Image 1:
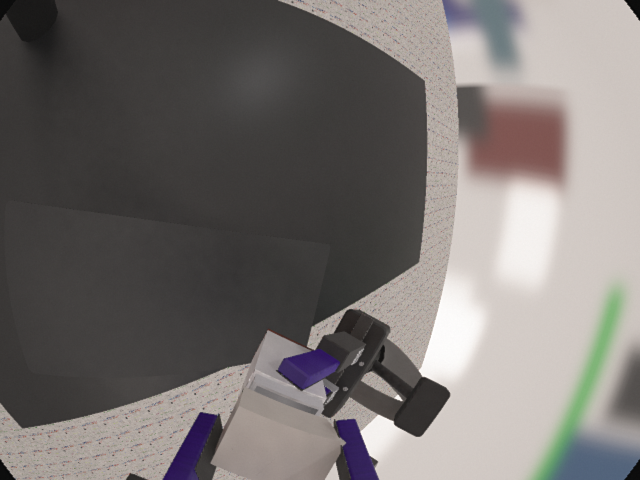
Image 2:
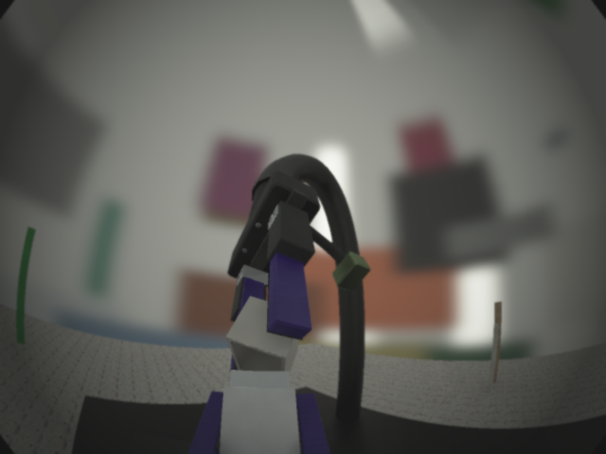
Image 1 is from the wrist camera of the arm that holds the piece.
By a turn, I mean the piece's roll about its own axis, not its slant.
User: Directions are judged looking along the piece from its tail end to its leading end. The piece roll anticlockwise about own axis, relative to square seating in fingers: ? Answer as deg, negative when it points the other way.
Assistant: -25

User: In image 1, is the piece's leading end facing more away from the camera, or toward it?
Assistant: Away

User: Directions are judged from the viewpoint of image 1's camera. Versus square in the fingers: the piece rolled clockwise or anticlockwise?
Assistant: Clockwise
